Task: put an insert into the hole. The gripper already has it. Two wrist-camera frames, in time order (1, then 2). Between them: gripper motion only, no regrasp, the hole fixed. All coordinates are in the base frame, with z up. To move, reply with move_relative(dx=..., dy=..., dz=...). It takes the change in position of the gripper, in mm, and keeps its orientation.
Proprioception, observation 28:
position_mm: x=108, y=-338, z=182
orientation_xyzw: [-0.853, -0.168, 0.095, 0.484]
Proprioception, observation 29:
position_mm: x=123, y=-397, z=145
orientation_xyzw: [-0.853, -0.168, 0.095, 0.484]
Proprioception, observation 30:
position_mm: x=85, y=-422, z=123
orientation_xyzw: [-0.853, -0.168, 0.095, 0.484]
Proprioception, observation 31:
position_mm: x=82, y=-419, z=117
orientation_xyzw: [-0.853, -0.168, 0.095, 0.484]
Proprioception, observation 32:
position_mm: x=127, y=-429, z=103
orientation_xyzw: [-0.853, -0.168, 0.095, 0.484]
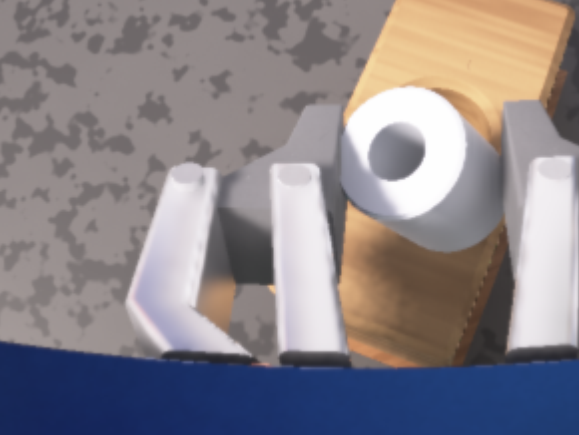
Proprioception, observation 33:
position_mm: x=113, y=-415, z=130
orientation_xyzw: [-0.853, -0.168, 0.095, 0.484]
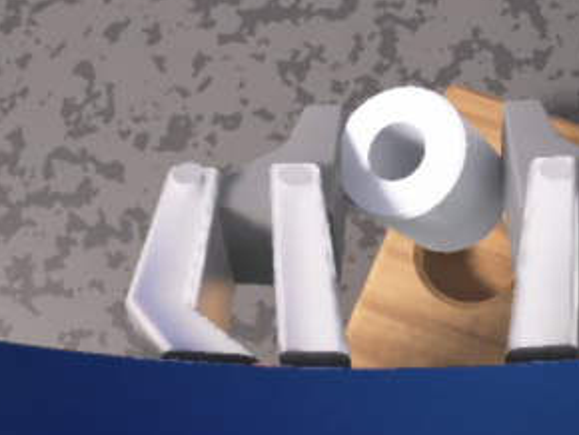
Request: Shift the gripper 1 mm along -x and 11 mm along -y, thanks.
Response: move_relative(dx=-1, dy=-11, dz=0)

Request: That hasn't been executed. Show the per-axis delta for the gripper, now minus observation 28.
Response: x=5, y=-77, z=-52

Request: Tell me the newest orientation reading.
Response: [-0.853, -0.168, 0.095, 0.484]
